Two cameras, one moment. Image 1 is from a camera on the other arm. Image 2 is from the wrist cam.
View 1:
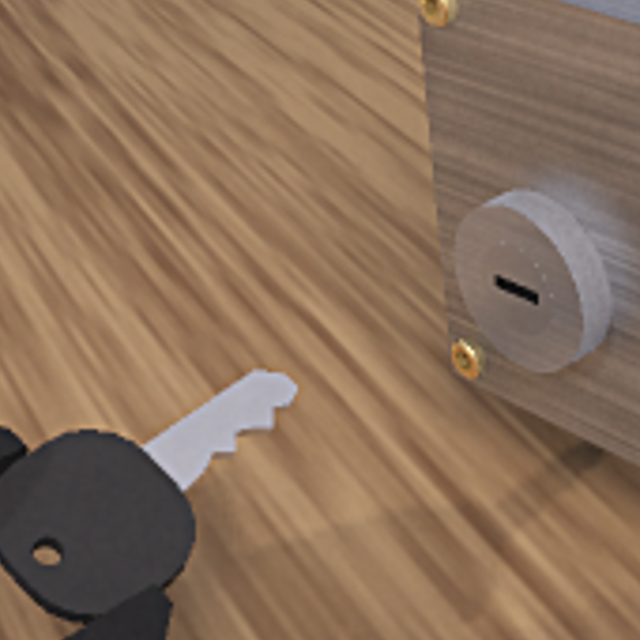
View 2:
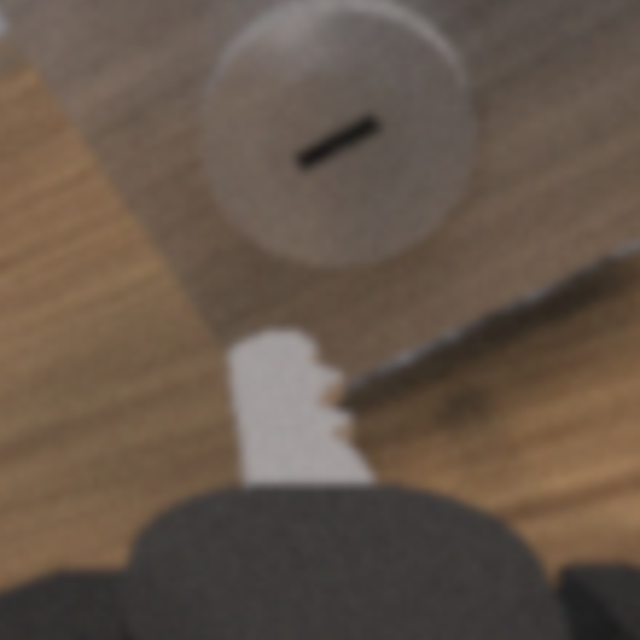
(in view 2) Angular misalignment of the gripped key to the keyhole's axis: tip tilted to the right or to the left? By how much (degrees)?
6° left
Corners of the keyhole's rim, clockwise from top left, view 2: (291, 155), (372, 111), (383, 129), (302, 173)
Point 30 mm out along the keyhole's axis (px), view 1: (363, 373)
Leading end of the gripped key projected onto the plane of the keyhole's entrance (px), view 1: (489, 276)
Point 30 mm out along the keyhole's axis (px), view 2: (344, 267)
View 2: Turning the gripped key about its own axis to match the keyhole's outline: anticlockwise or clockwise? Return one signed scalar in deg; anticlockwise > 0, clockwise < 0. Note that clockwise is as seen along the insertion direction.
32
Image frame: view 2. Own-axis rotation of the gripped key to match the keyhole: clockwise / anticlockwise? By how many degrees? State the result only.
32° anticlockwise
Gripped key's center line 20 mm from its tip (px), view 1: (186, 456)
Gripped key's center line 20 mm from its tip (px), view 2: (307, 466)
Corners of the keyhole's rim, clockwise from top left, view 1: (494, 273), (538, 292), (538, 305), (495, 286)
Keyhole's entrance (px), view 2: (337, 142)
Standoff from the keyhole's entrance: 38.5 mm
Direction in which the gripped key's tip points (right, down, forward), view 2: [0.00, -0.40, 0.92]
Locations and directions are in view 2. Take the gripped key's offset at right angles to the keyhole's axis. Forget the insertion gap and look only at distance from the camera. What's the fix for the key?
Move it toward the camera.
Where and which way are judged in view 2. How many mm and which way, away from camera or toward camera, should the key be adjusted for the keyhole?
2.7 mm toward the camera.
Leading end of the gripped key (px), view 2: (281, 342)
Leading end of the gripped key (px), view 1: (290, 384)
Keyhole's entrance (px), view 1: (516, 289)
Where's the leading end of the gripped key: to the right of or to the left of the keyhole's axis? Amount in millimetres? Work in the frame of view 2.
5.2 mm left
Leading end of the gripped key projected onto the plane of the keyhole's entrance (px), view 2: (285, 169)
